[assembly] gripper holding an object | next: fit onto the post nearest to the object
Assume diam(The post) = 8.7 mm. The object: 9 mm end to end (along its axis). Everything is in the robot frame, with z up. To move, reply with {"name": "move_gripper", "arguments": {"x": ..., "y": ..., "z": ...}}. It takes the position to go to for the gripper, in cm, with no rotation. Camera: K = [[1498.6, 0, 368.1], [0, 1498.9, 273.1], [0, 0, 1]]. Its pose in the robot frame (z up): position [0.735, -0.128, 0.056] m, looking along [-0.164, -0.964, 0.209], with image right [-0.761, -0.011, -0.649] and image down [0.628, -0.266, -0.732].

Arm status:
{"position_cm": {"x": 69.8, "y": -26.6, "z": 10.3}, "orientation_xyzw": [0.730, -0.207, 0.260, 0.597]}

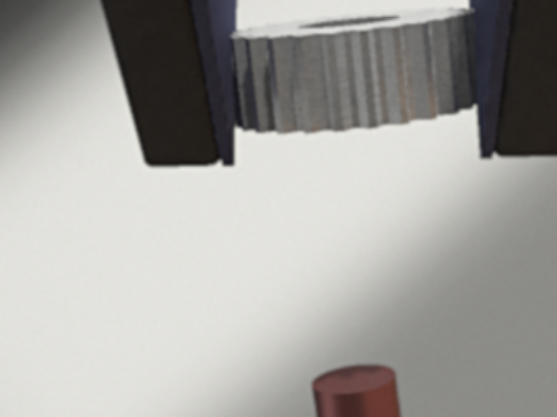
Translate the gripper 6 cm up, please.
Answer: {"name": "move_gripper", "arguments": {"x": 69.8, "y": -26.6, "z": 16.3}}

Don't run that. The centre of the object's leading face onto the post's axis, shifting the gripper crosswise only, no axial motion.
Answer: {"name": "move_gripper", "arguments": {"x": 70.2, "y": -26.5, "z": 10.5}}

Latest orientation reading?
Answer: [0.730, -0.207, 0.260, 0.597]
